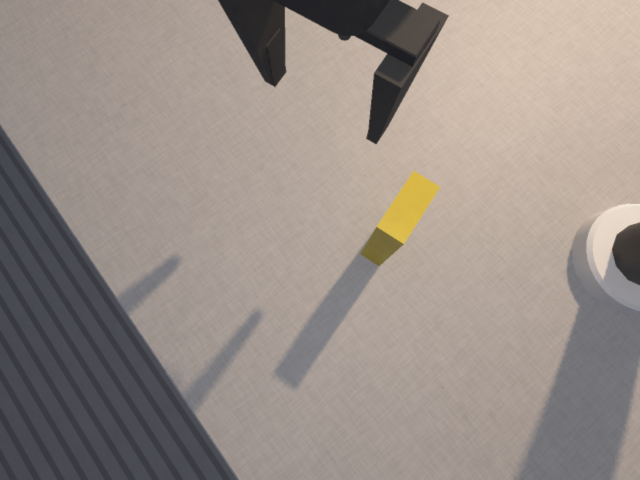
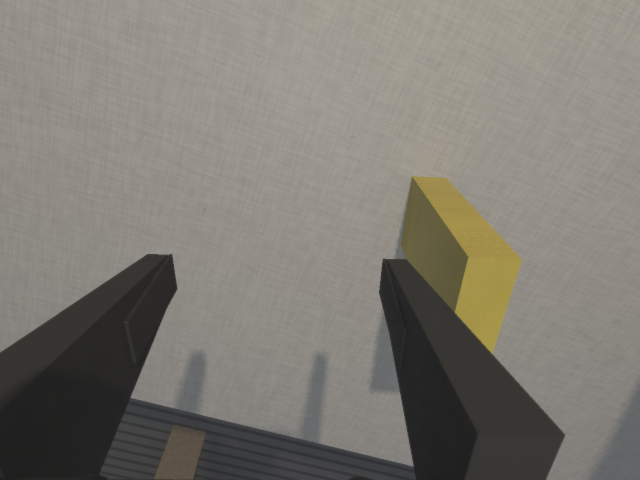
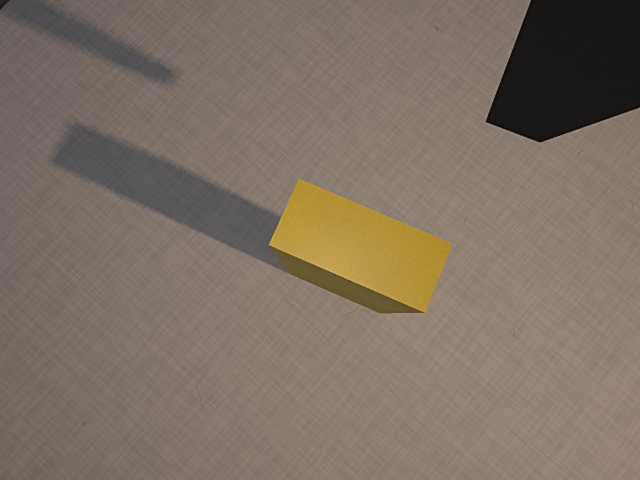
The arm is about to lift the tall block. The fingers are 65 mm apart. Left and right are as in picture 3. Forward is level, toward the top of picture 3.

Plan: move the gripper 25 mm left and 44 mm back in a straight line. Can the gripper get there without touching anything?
Yes
